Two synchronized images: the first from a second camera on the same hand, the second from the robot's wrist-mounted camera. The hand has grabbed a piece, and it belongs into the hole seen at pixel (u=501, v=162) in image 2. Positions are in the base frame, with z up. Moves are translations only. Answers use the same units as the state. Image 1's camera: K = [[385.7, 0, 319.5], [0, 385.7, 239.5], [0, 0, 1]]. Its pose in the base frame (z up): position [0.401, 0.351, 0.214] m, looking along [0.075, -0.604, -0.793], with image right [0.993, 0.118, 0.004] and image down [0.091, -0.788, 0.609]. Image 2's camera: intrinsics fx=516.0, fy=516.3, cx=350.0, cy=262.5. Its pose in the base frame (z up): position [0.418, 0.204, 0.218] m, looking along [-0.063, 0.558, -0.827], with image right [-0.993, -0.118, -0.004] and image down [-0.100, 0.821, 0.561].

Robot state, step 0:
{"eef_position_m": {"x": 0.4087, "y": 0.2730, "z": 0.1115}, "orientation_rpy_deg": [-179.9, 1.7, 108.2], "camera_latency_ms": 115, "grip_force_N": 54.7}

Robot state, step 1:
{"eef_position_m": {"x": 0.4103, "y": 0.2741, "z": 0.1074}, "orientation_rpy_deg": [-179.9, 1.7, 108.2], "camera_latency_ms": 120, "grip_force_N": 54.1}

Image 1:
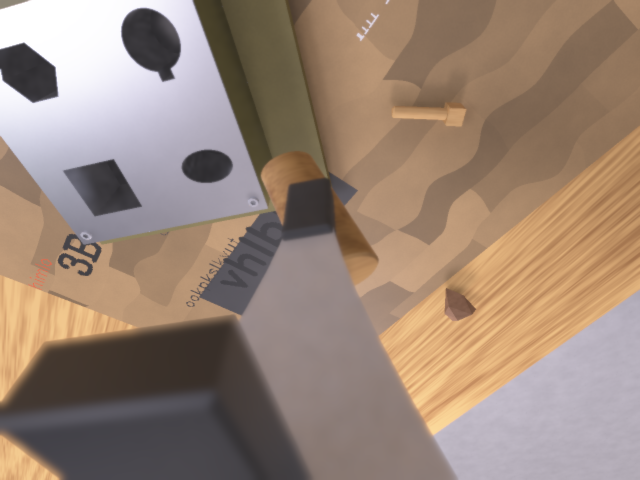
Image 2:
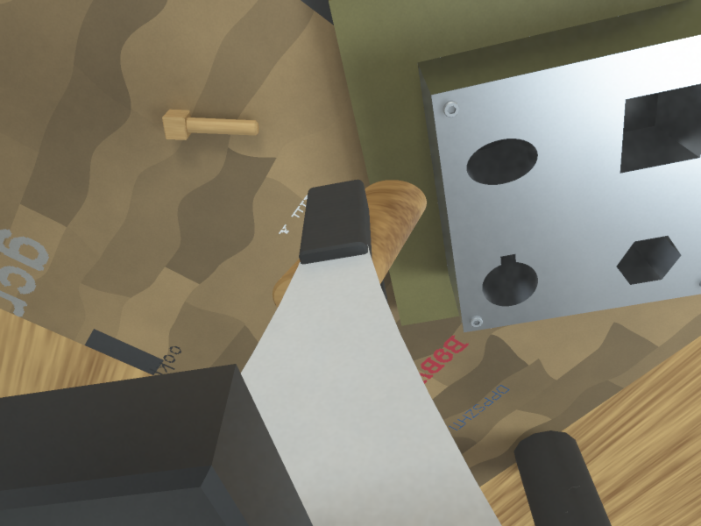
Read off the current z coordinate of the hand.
0.1074
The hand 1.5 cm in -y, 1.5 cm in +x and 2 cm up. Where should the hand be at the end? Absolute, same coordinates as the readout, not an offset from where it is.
{"x": 0.4253, "y": 0.2591, "z": 0.1274}
